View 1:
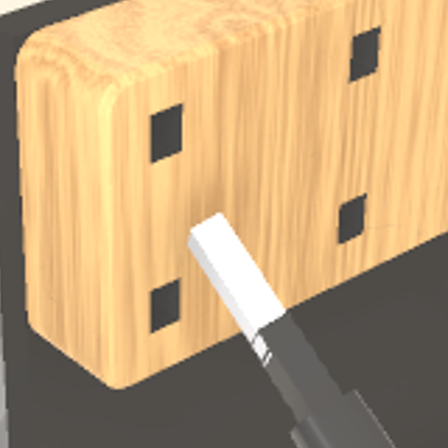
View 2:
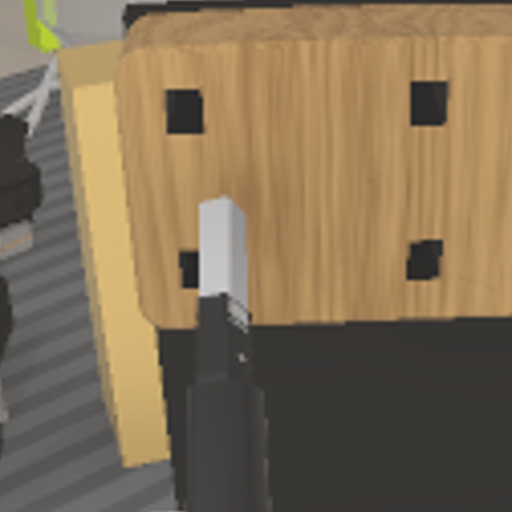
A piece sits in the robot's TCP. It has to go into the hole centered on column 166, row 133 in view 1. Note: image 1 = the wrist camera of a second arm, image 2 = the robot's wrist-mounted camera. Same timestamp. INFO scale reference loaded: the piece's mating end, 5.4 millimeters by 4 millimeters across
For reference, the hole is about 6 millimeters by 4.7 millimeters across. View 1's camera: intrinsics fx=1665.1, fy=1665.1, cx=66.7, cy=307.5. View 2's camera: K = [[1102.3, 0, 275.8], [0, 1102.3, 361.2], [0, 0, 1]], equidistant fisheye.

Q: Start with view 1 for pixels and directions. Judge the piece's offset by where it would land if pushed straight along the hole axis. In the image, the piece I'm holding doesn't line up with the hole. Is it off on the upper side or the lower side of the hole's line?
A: lower

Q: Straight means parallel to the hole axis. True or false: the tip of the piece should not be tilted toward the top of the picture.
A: True

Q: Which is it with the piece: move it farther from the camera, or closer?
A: Move it closer to the camera, 11 mm.

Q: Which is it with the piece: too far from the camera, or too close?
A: Too far from the camera, 11 mm.

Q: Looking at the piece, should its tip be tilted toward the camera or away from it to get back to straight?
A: away

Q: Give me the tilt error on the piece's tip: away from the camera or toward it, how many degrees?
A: Toward the camera, 24°

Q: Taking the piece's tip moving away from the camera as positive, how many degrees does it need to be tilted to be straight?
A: 24°
